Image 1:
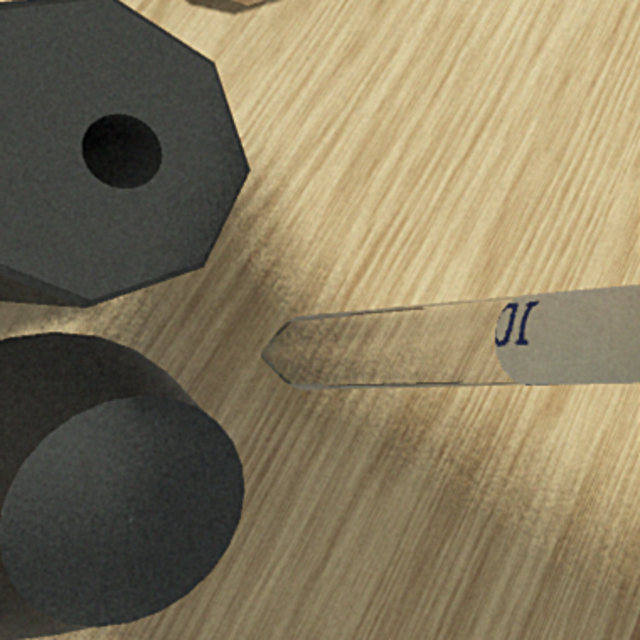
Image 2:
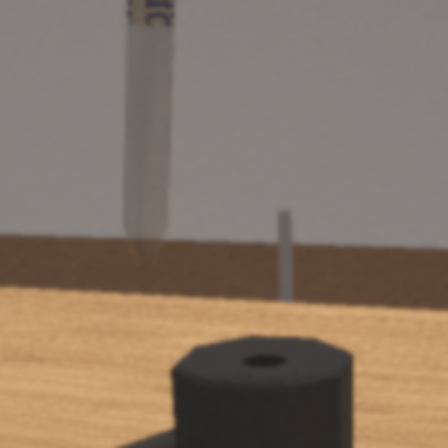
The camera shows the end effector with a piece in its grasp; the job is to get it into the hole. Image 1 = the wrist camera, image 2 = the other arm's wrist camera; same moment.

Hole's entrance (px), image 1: x=123, y=151
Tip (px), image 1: x=269, y=354
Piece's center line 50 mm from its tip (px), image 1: x=520, y=340
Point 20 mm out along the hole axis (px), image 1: x=195, y=144
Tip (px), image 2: x=144, y=268
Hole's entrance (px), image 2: x=264, y=360
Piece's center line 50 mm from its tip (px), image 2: x=150, y=33
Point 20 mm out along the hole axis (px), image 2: x=262, y=280
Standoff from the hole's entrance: 26.7 mm
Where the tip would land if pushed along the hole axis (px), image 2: x=151, y=379
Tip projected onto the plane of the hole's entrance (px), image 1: x=170, y=343
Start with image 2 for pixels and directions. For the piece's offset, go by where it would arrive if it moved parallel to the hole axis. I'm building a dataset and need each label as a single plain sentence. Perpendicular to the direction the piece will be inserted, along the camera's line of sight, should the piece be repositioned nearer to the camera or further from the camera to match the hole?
It should be repositioned further from the camera.
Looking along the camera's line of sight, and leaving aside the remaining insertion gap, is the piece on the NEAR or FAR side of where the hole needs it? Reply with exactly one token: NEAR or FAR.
NEAR
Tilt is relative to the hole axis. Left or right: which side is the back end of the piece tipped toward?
Right
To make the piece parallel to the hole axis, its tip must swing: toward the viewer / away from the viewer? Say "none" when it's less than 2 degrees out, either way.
none
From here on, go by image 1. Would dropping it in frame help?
No
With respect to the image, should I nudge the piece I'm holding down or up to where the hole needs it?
up
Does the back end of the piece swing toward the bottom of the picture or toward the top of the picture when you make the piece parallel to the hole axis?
Down
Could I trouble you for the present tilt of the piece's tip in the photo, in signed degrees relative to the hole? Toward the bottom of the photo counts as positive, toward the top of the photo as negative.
+5°
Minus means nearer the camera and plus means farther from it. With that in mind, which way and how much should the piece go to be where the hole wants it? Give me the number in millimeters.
-6.7 mm
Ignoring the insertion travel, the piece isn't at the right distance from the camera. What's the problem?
It's too far from the camera.
